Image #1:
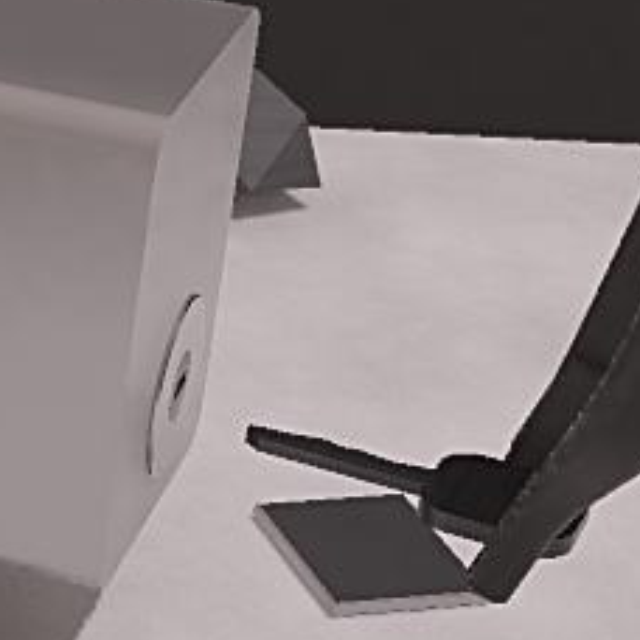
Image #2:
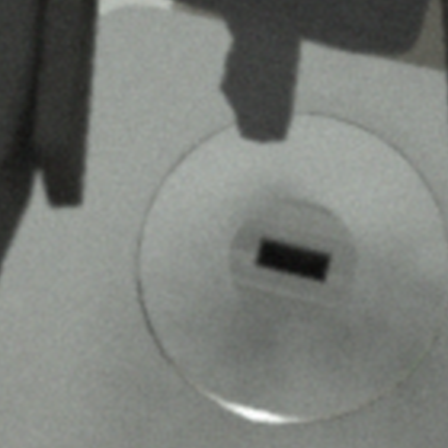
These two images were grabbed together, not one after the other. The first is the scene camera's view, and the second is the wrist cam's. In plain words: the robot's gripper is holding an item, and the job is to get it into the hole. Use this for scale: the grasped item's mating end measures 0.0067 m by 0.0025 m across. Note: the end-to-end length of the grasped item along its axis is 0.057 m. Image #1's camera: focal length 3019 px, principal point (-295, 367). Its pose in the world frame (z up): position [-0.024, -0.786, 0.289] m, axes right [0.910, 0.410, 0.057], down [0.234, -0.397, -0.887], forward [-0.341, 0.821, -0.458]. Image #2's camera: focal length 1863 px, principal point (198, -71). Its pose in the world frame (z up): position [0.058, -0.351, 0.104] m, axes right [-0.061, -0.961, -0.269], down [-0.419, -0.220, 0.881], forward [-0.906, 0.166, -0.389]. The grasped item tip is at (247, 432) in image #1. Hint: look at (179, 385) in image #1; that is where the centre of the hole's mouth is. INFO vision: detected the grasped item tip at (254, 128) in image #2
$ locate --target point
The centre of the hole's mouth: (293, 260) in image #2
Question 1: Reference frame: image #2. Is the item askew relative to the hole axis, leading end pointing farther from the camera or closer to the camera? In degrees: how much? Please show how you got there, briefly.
Leading end at (254, 128)
30 mm back along its center line: (261, 14)
If it were straight, that would be at (234, 8)
The difference has a component of 9.3 px closer to the camera
At about 11.31 px/mm, that's 9.3 / 11.31 = 0.8 mm
Its tail end leans asin(0.8 / 30) = 2° that way, so its leading end points farther from the camera
Answer: 2 degrees farther
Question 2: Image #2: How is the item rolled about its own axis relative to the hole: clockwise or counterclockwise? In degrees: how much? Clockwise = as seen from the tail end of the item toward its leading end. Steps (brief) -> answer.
Across its leading end, its midline runs from (244, 125) to (264, 131)
Matched to the hole, that would run from (244, 126) to (264, 131)
So it's rolled about 2° clockwise
Answer: 2 degrees clockwise
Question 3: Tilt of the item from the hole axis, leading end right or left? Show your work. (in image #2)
Leading end at (254, 128)
30 mm back along its center line: (261, 14)
If it were straight, that would be at (234, 8)
The difference has a component of 26.5 px right
At about 12.26 px/mm, that's 26.5 / 12.26 = 2.2 mm
Its tail end leans asin(2.2 / 30) = 4° that way, so its leading end points left
Answer: Left
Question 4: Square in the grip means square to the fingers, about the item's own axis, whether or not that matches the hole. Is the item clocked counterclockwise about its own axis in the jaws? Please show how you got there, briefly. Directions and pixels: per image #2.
Across its leading end, its midline runs from (244, 125) to (264, 131)
Square in the fingers, that would run from (244, 128) to (265, 128)
So it's rolled about 18° clockwise
Answer: No
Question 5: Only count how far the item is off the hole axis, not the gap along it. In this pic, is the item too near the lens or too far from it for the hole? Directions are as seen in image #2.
Too far
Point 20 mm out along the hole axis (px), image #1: (296, 413)
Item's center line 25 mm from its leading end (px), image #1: (390, 472)
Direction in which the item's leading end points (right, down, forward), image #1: [-0.89, -0.26, 0.38]
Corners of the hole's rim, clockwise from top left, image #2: (261, 236), (332, 254), (325, 283), (253, 265)
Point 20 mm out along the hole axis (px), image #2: (284, 201)
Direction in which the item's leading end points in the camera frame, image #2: [0.01, 0.41, 0.91]
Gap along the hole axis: 11.6 mm
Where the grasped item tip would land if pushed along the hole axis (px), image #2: (260, 165)
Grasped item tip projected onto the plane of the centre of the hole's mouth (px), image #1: (181, 417)
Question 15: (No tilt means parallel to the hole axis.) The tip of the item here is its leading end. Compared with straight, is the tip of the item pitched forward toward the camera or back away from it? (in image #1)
The tip is pitched back away from the camera.
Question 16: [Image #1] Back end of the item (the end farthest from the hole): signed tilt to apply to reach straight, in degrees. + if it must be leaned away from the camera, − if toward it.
4°
